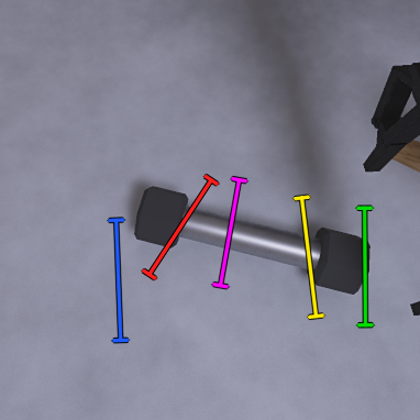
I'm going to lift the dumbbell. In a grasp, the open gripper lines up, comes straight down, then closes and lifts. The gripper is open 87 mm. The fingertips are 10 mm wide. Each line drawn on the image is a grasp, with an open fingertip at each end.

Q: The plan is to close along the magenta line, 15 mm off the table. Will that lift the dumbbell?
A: Yes.
